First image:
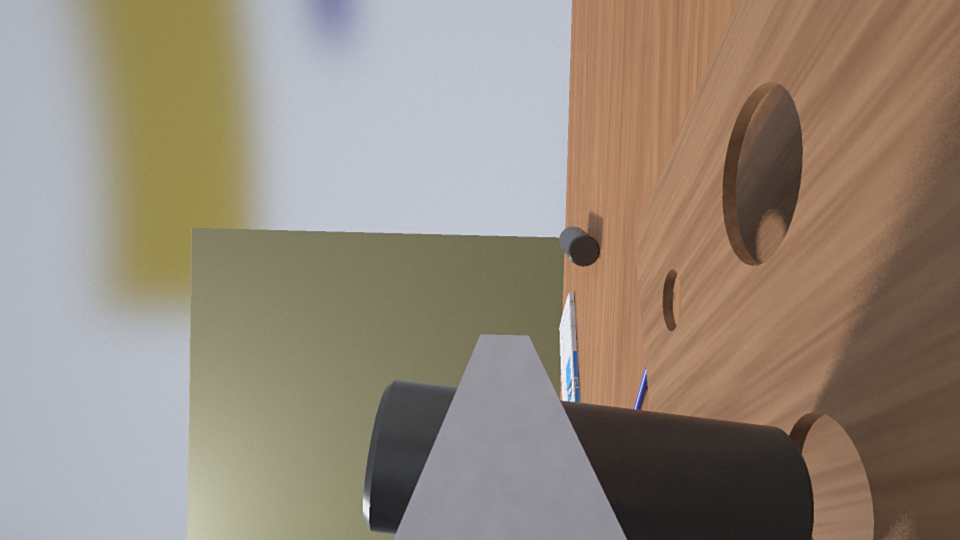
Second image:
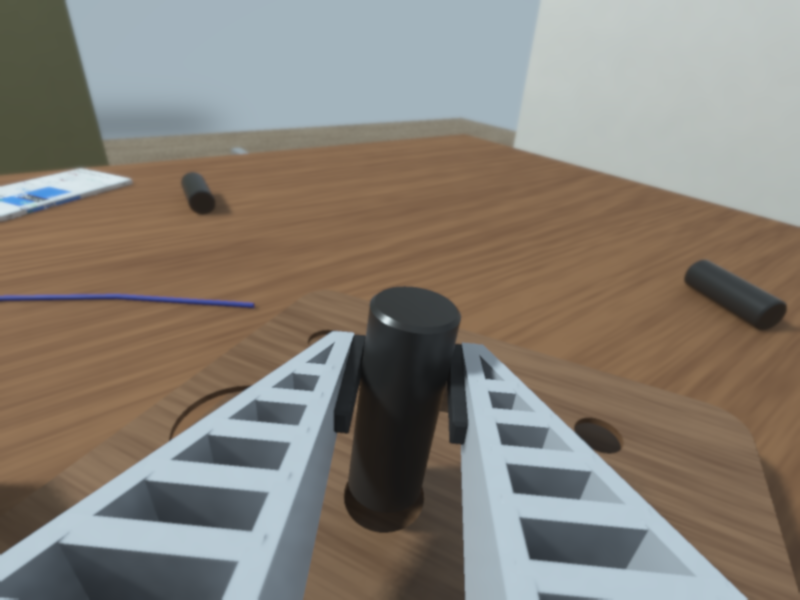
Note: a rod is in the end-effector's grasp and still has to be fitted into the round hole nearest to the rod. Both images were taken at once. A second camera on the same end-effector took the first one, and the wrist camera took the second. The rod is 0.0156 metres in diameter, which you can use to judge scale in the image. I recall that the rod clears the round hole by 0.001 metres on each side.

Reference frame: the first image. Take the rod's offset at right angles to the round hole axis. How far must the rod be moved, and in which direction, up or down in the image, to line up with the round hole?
1 mm up

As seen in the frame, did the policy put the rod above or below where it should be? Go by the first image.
Below

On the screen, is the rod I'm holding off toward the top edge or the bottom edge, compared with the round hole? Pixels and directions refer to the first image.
bottom

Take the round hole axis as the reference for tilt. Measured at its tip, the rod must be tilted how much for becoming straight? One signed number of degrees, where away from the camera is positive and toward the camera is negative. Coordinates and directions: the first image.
-2°

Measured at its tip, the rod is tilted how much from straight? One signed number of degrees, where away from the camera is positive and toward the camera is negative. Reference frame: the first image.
+2°

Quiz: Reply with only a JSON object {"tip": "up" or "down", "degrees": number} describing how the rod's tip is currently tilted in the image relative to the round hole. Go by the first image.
{"tip": "down", "degrees": 5}

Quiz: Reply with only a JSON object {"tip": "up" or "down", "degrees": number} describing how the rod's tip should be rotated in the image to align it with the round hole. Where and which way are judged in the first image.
{"tip": "up", "degrees": 5}
